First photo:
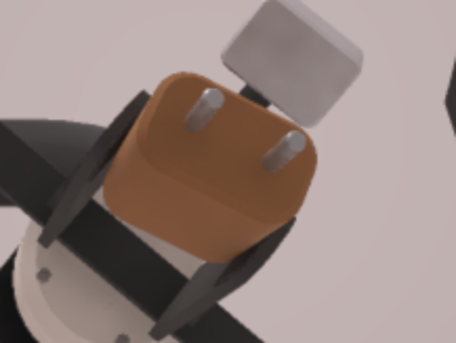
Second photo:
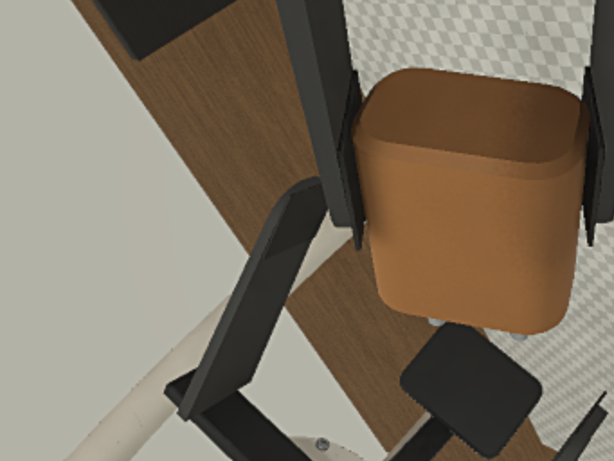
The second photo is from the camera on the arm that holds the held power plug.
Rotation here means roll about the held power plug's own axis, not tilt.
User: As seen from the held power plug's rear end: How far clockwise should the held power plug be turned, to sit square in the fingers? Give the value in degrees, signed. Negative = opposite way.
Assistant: -14
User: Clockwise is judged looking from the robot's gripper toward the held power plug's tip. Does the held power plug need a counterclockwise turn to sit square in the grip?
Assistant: Yes
